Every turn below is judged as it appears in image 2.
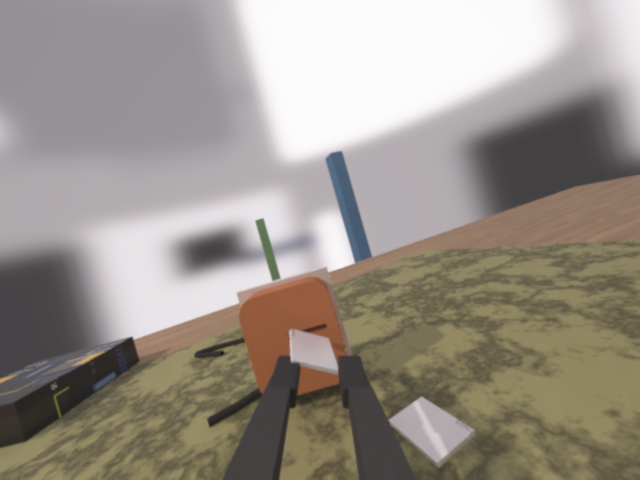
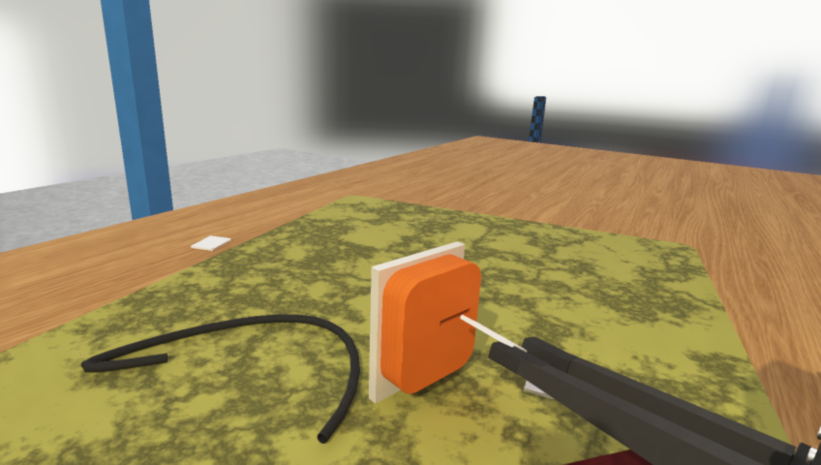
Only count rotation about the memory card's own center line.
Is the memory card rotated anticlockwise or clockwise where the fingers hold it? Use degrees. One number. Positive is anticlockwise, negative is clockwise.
-19

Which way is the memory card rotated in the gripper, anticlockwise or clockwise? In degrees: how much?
Clockwise, 19°
